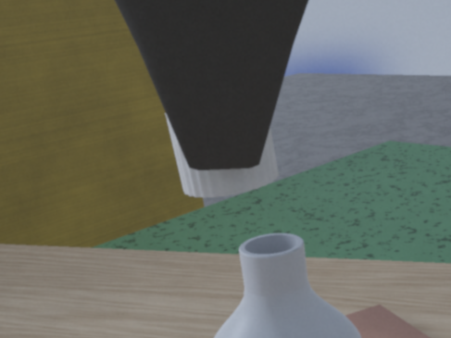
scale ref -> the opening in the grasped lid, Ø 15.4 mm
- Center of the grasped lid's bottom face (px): [231, 182]
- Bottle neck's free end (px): [271, 244]
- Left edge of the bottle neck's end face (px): [238, 248]
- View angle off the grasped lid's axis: 76 degrees
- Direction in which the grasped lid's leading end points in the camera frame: [0.14, 0.90, 0.42]
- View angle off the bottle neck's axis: 70 degrees
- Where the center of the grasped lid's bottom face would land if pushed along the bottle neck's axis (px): [241, 248]

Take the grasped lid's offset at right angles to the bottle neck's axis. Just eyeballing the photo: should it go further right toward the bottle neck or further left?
It should go further right.

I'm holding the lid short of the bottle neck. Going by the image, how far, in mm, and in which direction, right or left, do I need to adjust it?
7 mm, right

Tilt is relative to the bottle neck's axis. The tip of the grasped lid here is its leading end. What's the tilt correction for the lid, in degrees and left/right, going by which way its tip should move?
3° left
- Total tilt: 3 degrees
